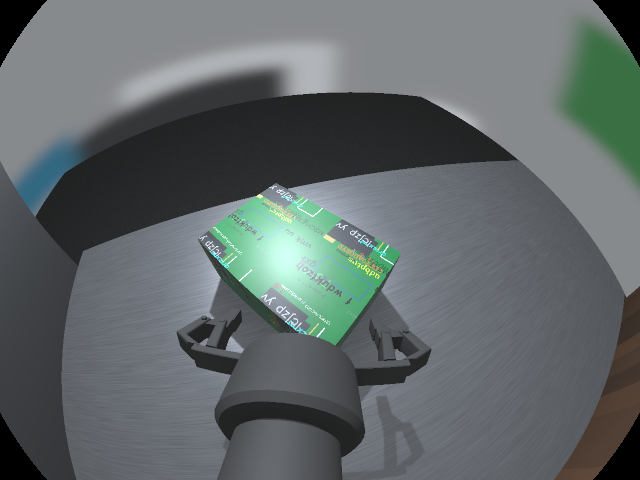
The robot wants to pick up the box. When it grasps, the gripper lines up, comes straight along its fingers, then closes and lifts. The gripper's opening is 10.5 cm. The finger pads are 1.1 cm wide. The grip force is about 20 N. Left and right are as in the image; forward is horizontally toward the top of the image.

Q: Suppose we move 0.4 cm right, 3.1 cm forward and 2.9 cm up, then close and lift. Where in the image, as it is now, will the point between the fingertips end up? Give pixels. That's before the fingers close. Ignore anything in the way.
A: [309, 270]

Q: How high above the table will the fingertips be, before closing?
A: 10.8 cm

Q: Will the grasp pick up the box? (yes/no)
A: no

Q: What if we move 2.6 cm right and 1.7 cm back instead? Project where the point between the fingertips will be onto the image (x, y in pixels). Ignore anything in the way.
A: [337, 342]
